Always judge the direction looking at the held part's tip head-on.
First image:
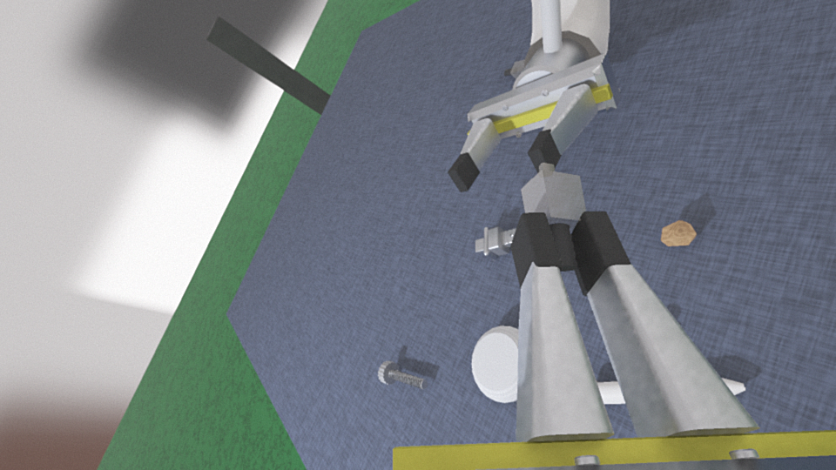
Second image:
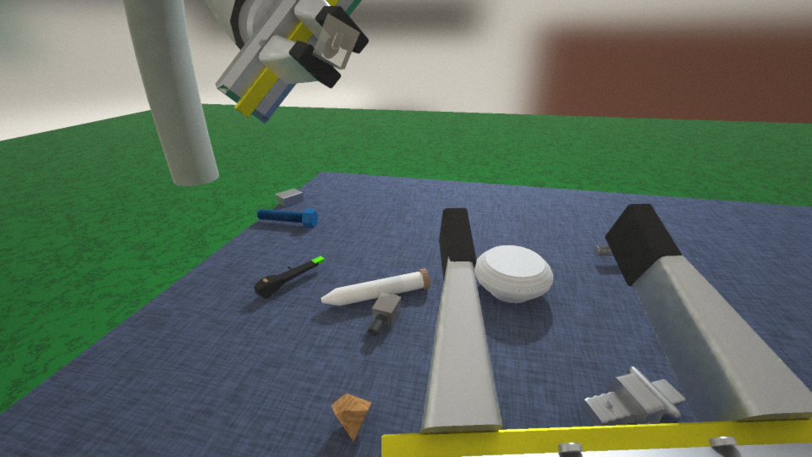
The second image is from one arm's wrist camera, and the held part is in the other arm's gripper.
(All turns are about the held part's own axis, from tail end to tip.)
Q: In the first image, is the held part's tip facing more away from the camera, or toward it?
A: away
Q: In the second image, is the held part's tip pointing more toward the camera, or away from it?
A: toward
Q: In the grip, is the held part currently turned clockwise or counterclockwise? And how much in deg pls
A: counterclockwise, 15.6°
